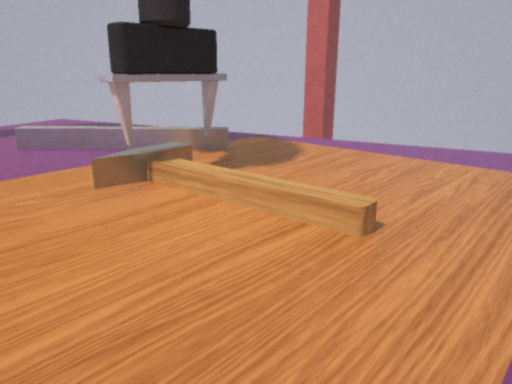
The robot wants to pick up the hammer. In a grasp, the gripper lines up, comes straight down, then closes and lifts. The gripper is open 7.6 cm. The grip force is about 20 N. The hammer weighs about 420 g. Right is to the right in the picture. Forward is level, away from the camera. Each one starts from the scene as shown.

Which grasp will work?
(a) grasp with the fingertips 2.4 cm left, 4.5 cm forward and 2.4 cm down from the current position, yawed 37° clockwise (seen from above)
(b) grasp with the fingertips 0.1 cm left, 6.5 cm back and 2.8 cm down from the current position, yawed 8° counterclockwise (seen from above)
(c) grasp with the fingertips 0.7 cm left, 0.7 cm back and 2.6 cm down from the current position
(c)

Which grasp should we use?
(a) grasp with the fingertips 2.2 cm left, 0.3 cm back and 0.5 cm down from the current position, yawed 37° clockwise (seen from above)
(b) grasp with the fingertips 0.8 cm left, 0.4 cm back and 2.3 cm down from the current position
(b)

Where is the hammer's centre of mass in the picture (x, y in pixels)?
(160, 164)
